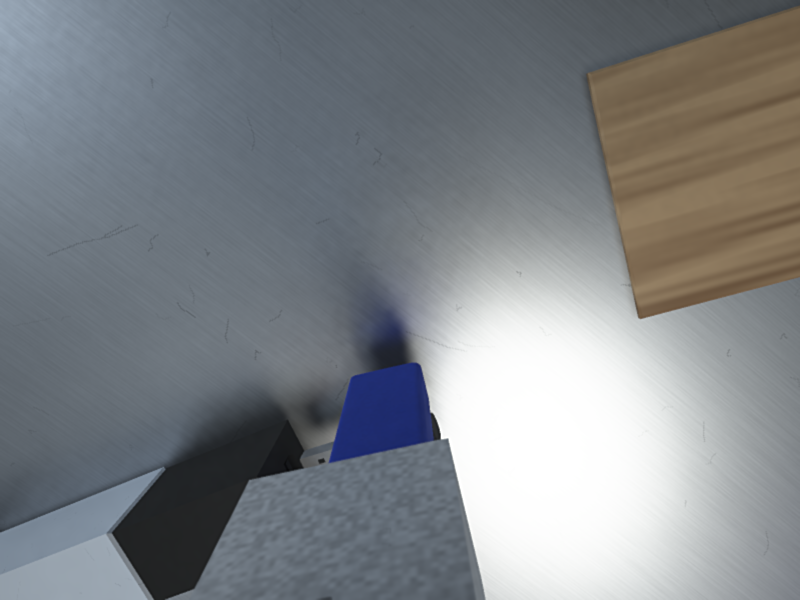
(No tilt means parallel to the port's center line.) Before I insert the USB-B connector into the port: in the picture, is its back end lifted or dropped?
Dropped

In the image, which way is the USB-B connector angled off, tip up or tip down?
Tip up

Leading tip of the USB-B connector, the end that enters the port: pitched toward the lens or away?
Away

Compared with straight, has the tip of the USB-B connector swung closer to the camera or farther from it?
farther

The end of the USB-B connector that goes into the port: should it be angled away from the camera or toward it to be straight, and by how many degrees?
Toward the camera, 4°
